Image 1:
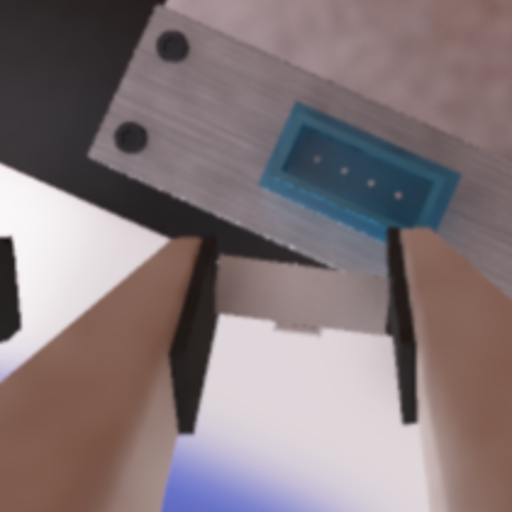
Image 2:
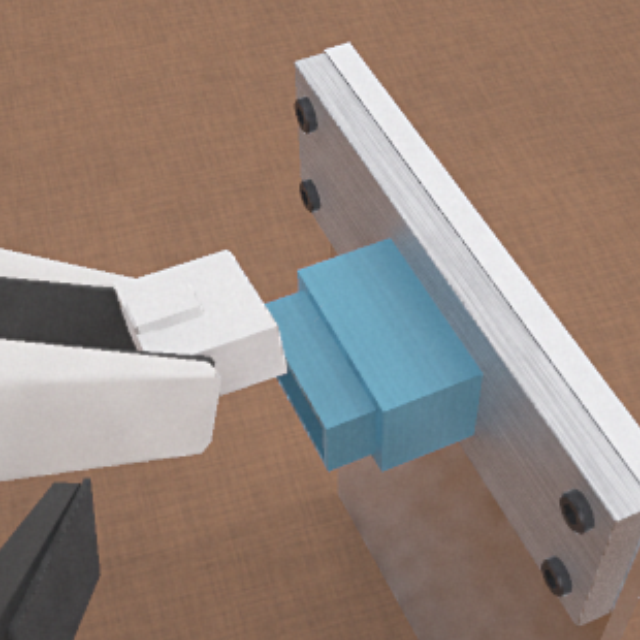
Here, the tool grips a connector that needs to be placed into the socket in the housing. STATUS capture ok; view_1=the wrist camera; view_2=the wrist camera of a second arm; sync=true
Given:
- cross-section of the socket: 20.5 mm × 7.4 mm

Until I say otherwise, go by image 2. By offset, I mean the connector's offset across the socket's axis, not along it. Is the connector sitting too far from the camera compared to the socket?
No
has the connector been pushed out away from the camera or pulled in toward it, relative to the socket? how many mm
pulled in toward the camera, 13.6 mm
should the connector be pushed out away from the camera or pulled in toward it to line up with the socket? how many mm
pushed out away from the camera, 13.6 mm
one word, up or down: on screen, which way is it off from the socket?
up
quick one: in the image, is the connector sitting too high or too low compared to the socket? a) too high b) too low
a
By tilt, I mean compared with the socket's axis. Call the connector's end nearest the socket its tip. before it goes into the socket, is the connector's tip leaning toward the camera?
yes
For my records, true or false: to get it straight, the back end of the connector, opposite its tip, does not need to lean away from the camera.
True
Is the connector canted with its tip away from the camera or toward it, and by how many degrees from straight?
Tip toward the camera, 3°
